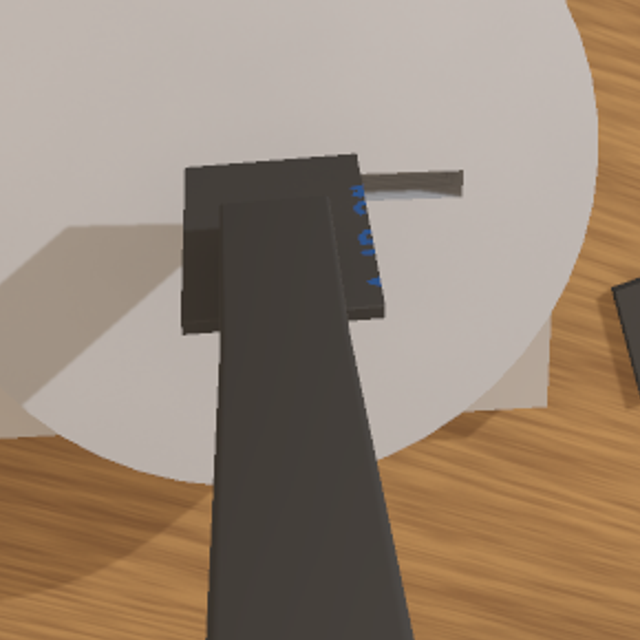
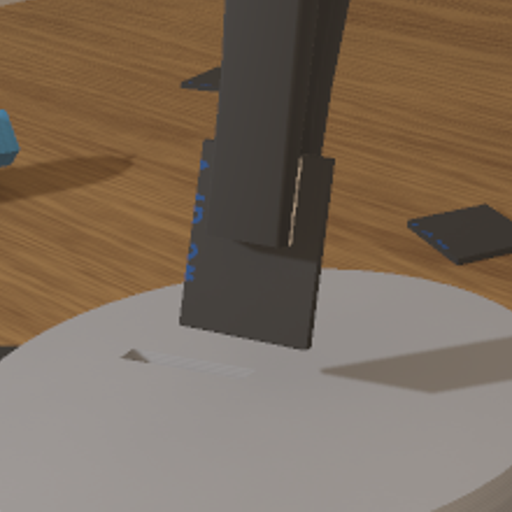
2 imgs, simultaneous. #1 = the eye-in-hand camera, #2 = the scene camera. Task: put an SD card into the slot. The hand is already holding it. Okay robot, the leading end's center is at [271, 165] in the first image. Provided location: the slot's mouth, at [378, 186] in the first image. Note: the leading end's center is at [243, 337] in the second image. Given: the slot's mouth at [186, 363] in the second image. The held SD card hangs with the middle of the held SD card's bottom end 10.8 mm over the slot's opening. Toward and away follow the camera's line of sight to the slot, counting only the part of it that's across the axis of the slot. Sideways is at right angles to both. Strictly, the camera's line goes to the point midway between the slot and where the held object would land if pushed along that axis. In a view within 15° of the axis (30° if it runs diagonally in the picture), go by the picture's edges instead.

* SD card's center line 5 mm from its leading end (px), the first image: [273, 186]
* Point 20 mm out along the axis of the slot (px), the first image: [405, 232]
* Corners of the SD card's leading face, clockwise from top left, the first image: [184, 166], [356, 152], [357, 165], [186, 178]
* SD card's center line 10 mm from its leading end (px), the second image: [251, 277]
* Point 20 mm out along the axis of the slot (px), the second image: [177, 258]
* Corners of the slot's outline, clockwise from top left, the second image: [119, 358], [133, 348], [255, 369], [243, 379]
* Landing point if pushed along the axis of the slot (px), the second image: [248, 396]
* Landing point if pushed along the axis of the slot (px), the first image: [264, 144]
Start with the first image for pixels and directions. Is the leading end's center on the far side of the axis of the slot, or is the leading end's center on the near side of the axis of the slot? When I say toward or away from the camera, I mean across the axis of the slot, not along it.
Near side
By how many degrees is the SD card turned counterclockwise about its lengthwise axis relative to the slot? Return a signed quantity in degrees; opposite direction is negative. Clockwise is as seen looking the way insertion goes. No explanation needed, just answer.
+4.8
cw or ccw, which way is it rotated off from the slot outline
ccw
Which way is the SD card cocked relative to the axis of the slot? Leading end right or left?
Right
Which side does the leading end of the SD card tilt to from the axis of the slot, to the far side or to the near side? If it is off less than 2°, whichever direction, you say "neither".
Near side
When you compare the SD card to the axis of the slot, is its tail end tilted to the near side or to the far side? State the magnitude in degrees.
Far side, 15.0°
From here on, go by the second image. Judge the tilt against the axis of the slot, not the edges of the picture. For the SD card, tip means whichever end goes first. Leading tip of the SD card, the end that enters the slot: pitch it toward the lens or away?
Away
